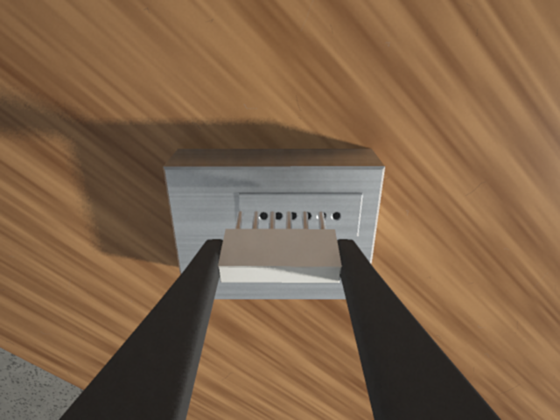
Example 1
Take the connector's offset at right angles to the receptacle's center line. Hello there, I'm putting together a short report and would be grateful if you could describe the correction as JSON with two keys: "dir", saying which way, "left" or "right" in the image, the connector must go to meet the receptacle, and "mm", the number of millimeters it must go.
{"dir": "right", "mm": 6}

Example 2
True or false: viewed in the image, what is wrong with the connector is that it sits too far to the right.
False

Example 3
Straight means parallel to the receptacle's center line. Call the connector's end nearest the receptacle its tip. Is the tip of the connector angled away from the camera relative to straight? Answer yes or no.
no

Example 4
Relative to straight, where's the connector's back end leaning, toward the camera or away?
It's leaning away from the camera.

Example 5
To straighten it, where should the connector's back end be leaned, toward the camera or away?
It should be leaned toward the camera.

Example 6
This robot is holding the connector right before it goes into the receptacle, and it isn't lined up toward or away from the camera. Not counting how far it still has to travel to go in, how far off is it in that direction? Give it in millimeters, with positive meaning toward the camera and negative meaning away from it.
+6 mm
